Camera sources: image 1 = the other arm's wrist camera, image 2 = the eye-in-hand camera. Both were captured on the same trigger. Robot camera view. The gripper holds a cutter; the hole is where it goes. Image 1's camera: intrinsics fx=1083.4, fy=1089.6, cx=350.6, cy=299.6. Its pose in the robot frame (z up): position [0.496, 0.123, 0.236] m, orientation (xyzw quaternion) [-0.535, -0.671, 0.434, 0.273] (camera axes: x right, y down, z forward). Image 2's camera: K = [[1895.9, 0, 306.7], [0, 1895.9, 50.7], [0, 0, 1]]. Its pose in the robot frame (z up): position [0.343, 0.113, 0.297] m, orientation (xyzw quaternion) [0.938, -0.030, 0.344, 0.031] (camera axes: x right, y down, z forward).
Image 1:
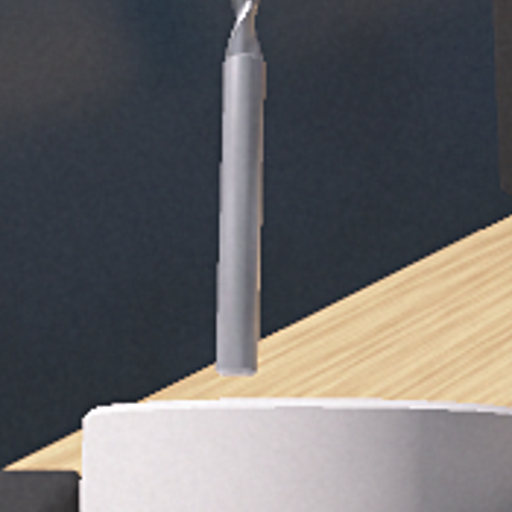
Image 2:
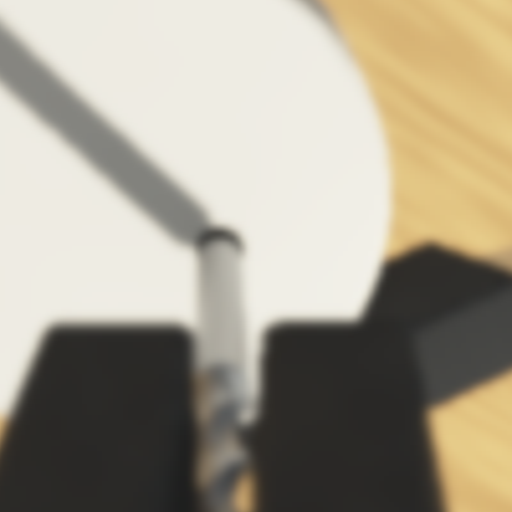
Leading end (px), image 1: [236, 375]
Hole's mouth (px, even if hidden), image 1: [236, 410]
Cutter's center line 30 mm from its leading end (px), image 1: [245, 35]
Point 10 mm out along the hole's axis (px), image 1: [238, 291]
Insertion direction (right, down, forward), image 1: [0.00, 0.99, -0.16]
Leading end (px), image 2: [219, 263]
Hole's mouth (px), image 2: [220, 250]
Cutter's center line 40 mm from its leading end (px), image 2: [222, 473]
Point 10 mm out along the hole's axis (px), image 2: [220, 290]
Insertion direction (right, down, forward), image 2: [-0.05, -0.17, 0.98]
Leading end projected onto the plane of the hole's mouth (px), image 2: [219, 251]
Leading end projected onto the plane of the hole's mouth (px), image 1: [236, 410]

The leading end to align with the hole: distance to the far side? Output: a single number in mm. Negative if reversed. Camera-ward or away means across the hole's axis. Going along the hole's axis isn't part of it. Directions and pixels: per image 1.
-0.1

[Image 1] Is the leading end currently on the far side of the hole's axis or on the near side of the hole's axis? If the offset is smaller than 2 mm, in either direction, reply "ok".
ok
